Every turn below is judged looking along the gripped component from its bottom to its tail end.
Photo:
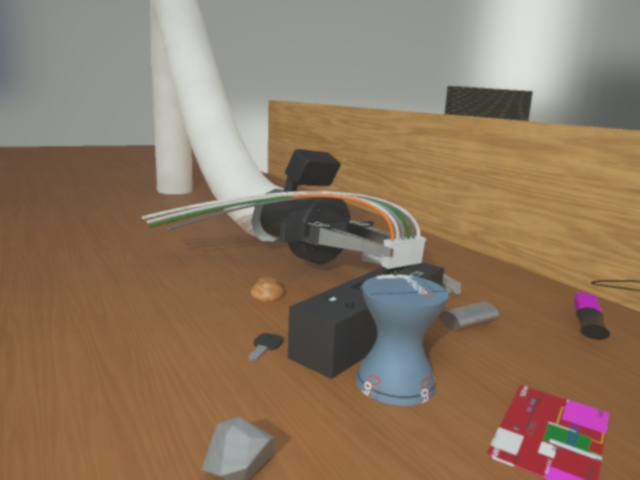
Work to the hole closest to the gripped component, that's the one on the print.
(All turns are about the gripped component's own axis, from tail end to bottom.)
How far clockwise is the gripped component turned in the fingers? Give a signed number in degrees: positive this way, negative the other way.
-12
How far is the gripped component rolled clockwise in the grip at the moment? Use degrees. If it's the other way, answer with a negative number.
-12
